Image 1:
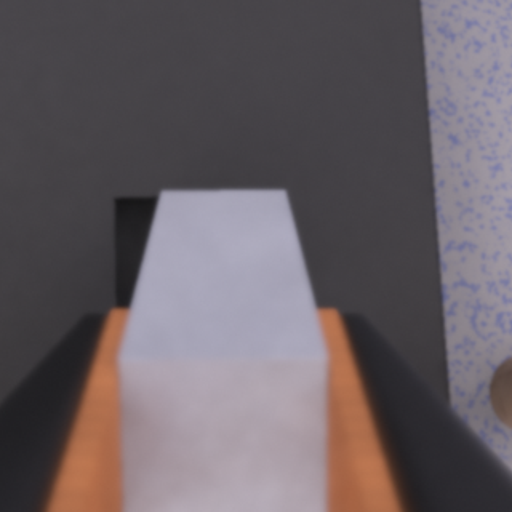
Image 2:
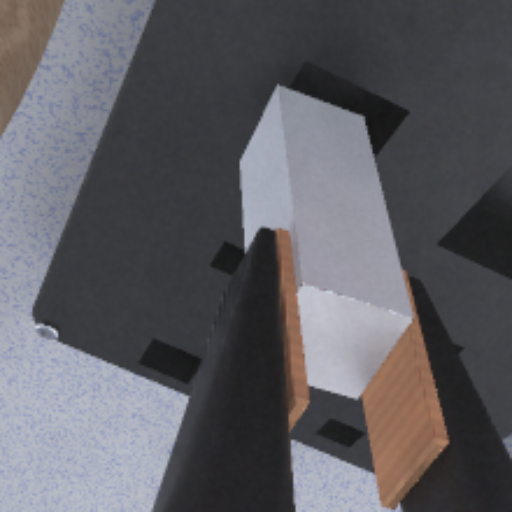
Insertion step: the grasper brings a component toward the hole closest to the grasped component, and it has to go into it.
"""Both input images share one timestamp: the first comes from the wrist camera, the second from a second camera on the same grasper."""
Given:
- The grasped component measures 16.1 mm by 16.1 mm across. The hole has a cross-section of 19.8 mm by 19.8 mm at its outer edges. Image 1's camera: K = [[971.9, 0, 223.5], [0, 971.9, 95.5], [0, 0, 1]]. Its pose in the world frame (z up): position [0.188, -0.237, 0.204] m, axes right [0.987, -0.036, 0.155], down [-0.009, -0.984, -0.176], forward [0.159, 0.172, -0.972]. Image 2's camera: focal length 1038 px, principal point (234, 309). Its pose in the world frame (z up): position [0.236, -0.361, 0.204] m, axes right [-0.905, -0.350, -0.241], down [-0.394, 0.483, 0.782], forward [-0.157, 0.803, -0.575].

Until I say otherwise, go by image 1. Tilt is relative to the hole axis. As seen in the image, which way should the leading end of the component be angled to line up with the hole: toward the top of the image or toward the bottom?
bottom
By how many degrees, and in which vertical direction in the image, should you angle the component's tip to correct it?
18.7° down
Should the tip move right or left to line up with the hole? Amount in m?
Left, 0.0041 m
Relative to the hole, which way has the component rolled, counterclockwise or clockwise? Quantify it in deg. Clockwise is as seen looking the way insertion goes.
Clockwise, 0.1°
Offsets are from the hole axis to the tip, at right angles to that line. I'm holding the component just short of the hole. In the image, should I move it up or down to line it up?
down
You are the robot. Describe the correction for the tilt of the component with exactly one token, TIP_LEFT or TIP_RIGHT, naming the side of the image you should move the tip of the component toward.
TIP_LEFT
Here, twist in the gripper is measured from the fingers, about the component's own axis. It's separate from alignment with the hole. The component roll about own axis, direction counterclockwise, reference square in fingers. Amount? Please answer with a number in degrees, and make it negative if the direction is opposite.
0.5
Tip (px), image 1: (224, 250)
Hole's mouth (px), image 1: (188, 268)
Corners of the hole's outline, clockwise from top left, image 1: (113, 197), (256, 193), (263, 339), (116, 347)
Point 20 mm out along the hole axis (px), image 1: (209, 268)
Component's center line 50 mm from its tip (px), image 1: (224, 437)
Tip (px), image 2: (300, 139)
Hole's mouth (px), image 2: (333, 123)
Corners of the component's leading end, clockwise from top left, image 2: (277, 84), (363, 116), (322, 190), (239, 161)
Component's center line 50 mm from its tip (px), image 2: (329, 329)
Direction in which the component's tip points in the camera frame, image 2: [-0.03, -0.64, 0.77]
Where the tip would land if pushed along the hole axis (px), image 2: (306, 121)
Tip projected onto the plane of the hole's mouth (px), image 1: (218, 250)
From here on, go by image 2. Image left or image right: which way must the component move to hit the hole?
Image right
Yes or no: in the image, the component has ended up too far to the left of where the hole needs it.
Yes
